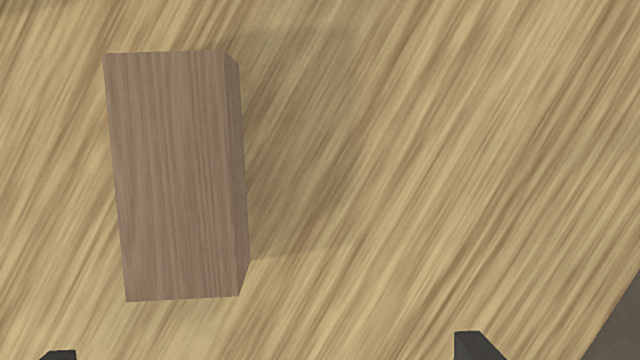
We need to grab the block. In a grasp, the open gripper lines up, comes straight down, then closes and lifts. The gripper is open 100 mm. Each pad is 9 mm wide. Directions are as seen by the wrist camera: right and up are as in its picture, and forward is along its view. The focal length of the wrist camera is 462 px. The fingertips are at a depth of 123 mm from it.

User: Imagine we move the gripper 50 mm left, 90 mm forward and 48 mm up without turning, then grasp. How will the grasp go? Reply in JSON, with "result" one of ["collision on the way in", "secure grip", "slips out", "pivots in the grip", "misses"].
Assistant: {"result": "secure grip"}

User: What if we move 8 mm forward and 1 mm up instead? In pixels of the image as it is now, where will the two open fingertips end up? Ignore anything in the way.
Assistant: (91, 352) and (446, 335)

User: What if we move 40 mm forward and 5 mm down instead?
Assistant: (137, 335) and (421, 322)

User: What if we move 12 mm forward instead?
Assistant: (99, 347) and (441, 331)

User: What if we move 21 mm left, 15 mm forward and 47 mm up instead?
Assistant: (34, 185) and (371, 174)
